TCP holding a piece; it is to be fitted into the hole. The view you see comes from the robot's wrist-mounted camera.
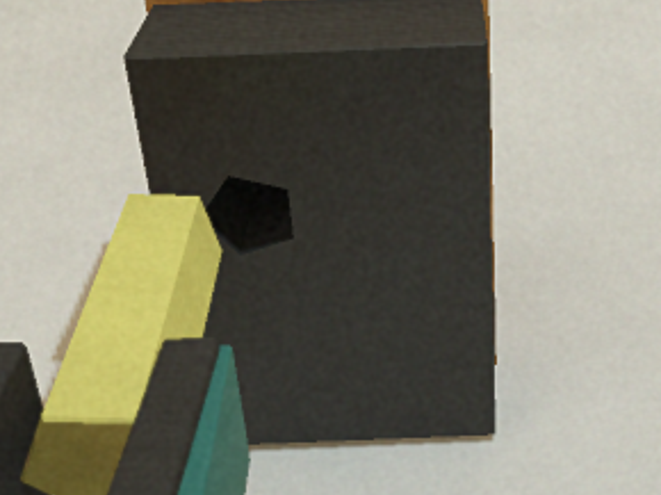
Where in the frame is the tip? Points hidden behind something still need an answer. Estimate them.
(166, 232)

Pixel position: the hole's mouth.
(249, 215)

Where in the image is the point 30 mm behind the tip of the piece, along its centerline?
(111, 405)

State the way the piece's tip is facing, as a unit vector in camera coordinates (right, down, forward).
[-0.05, -0.43, 0.90]

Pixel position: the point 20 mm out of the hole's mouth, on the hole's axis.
(227, 302)

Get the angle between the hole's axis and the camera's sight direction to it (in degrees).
37°

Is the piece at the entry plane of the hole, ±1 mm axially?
no

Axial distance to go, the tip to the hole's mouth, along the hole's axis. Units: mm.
19.9 mm

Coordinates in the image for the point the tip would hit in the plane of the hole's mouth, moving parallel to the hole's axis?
(196, 151)

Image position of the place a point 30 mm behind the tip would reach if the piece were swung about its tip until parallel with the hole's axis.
(102, 405)

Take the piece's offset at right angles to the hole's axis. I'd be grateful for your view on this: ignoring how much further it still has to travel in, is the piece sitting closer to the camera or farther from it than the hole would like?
closer

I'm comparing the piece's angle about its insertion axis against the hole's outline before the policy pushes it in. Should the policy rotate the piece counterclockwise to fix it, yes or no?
No.

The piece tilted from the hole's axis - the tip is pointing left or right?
left

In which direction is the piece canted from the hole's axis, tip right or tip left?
left
